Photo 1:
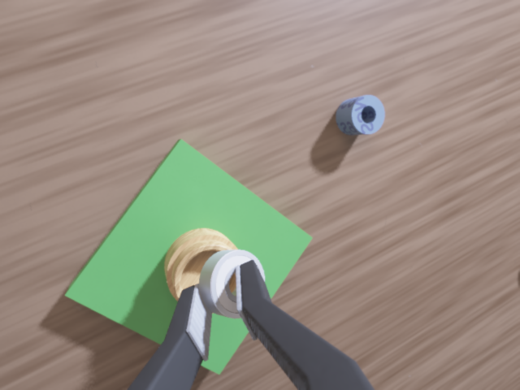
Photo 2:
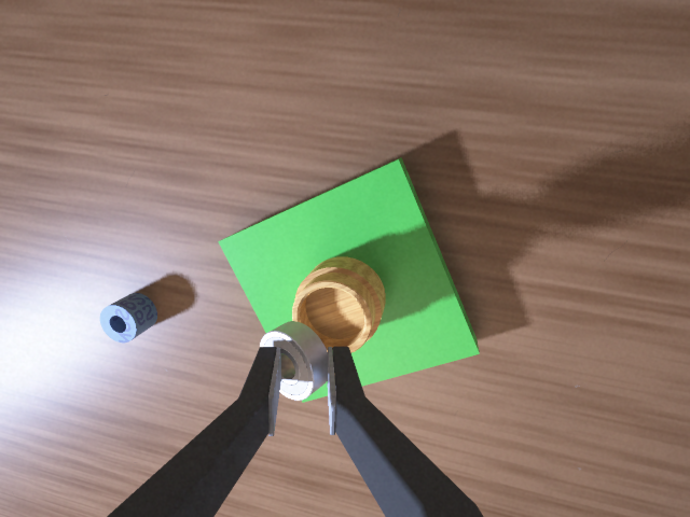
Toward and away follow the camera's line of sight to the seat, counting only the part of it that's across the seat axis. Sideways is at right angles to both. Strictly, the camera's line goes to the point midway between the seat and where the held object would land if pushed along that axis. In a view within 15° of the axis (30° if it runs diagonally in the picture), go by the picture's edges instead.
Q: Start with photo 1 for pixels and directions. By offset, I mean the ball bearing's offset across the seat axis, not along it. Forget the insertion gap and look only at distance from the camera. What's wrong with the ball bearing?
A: Too close to the camera.
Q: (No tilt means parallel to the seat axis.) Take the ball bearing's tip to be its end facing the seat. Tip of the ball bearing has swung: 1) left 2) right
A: 1
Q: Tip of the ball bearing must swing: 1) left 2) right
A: 2
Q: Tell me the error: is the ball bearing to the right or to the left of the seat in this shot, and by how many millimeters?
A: To the right, 4.7 millimeters
